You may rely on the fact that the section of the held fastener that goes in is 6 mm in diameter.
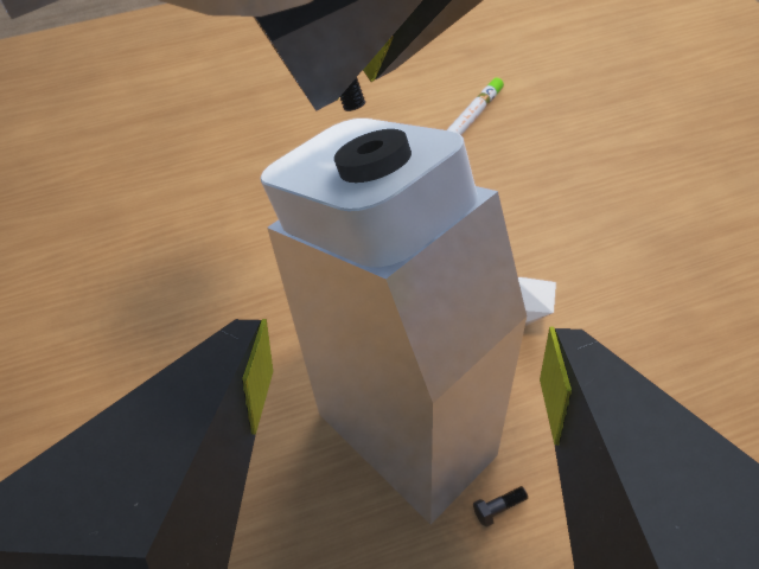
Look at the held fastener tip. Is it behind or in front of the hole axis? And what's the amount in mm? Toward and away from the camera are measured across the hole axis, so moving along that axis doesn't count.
Behind, 0.2 mm

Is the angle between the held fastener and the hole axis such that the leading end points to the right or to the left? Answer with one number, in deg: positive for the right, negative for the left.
0.0
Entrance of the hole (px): [369, 147]
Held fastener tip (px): [354, 106]
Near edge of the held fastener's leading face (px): [356, 110]
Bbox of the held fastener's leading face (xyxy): [343, 101, 365, 111]
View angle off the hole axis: 68.0°
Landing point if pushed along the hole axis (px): [369, 147]
